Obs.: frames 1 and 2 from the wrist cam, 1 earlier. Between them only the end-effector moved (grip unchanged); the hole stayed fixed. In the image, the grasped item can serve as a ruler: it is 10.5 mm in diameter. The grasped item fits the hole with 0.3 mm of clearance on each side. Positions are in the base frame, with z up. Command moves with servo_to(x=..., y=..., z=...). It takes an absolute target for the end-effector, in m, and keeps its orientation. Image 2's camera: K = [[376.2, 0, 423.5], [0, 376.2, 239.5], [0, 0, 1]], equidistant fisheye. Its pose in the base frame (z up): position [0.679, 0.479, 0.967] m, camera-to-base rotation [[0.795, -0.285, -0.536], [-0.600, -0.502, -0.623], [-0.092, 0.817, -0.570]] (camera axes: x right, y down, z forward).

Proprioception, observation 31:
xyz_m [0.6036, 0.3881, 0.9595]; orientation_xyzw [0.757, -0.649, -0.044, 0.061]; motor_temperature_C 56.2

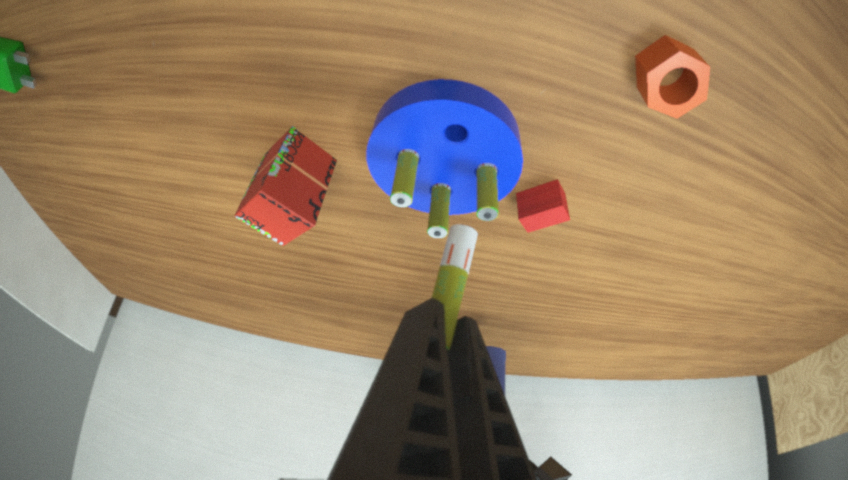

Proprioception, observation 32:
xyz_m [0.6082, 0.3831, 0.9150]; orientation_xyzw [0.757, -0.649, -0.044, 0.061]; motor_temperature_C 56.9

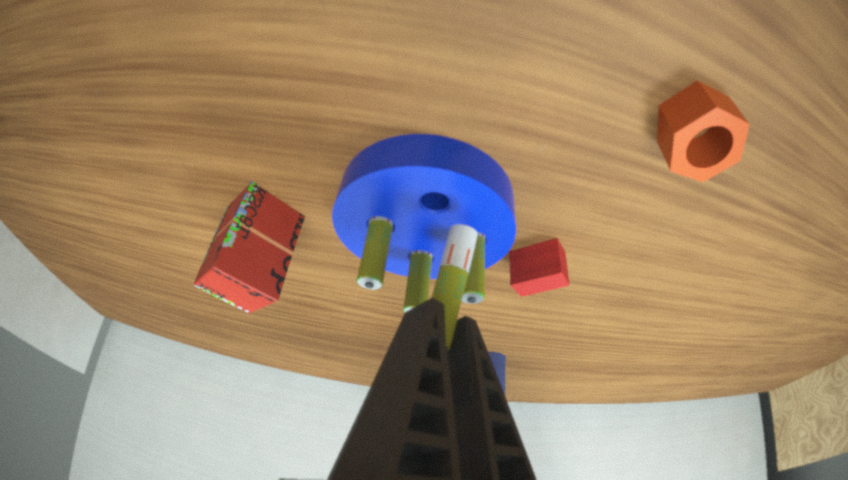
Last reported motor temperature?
56.9 C

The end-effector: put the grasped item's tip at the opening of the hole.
servo_to(x=0.5995, y=0.3909, z=0.9036)

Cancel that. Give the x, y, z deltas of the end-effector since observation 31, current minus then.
[0.0046, -0.0050, -0.0445]

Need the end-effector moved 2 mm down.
servo_to(x=0.6082, y=0.3831, z=0.9130)
